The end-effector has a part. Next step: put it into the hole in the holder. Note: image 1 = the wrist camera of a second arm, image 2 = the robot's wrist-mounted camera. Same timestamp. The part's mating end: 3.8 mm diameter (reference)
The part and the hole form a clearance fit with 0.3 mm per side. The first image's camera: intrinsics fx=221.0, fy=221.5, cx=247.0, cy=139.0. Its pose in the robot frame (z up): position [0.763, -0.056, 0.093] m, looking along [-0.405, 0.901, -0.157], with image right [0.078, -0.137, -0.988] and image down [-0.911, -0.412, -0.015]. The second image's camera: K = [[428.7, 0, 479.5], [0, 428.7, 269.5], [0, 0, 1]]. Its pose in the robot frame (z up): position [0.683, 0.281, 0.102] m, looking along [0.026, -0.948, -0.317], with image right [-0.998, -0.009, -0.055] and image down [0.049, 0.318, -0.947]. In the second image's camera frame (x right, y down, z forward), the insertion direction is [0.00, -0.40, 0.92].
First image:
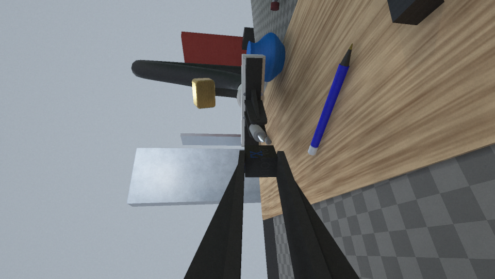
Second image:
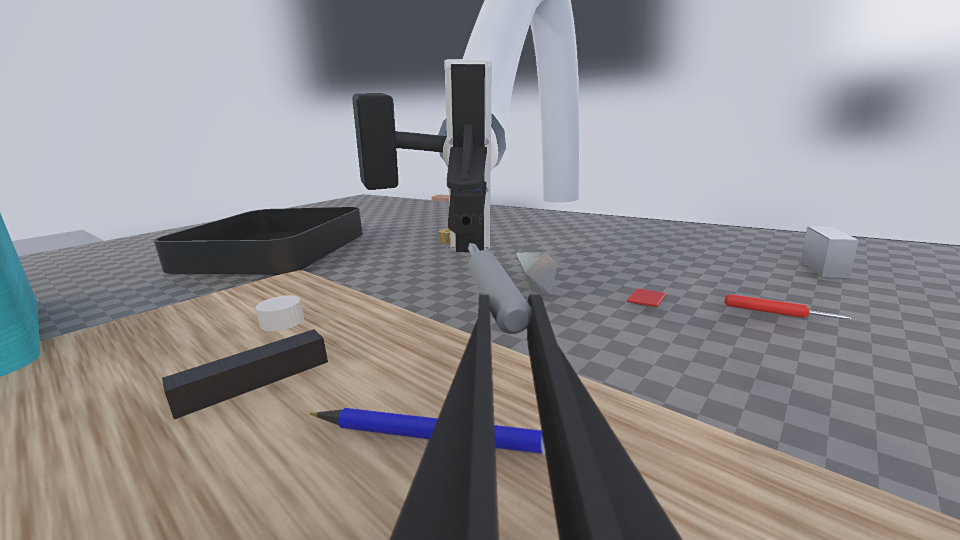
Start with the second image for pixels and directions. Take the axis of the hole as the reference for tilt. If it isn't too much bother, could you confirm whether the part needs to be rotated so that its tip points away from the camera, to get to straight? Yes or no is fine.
No

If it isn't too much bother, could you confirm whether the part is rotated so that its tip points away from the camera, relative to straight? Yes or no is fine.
Yes

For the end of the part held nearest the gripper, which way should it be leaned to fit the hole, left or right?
left

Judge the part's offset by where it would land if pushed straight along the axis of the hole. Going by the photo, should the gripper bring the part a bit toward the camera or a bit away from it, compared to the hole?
A bit toward the camera, 3.2 mm.

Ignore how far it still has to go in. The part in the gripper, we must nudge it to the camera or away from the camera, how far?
To the camera, 3.2 mm.
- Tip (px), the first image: x=263, y=141
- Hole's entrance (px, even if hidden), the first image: x=263, y=152
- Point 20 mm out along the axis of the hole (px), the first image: x=260, y=140
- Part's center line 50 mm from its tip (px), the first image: x=256, y=131
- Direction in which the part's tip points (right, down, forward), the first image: [0.07, 0.20, -0.98]
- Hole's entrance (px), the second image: x=466, y=220
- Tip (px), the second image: x=469, y=243
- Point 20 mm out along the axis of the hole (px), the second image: x=464, y=233
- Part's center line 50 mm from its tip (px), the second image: x=498, y=290
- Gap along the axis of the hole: 23.3 mm
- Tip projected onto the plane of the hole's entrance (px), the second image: x=471, y=227
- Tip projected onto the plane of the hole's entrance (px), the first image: x=267, y=156
